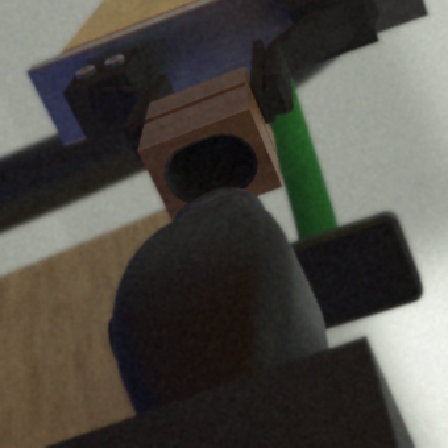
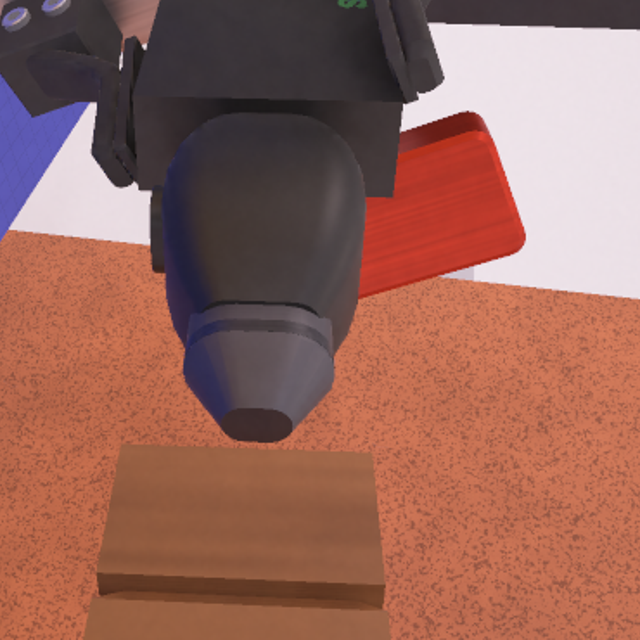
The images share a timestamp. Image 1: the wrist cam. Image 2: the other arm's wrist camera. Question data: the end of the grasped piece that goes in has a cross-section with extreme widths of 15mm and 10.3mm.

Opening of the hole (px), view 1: (210, 169)

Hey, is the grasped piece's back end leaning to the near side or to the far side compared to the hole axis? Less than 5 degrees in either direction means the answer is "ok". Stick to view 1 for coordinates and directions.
ok

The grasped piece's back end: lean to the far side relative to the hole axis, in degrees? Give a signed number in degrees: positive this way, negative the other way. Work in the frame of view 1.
1

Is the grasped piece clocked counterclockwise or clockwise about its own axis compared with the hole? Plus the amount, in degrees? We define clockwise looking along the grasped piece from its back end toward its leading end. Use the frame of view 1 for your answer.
1 degree counterclockwise
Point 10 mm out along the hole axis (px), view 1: (210, 198)
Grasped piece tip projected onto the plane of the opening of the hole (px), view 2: (254, 496)
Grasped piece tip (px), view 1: (219, 200)
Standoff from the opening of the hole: 8 mm
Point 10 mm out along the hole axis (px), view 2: (250, 422)

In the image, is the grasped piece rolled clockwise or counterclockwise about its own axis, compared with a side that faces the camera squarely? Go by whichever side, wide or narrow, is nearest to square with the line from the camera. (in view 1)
Counterclockwise
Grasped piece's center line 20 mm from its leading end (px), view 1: (220, 278)

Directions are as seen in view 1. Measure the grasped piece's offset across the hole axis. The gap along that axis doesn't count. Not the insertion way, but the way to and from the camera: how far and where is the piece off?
2 mm too far from the camera

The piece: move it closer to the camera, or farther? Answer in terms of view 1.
Closer

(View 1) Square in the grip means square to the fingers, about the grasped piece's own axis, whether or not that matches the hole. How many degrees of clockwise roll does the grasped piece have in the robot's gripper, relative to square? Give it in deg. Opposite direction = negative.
-22
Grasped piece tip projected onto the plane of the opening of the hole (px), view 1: (219, 178)
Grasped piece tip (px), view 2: (256, 425)
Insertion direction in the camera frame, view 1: [-0.01, -0.31, 0.95]
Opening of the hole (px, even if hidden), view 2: (246, 512)

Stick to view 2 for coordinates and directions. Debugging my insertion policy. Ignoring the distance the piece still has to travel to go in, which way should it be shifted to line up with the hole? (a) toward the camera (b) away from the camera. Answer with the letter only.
b

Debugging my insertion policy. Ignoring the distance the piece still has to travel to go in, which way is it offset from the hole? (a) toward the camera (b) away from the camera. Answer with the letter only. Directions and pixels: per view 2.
a
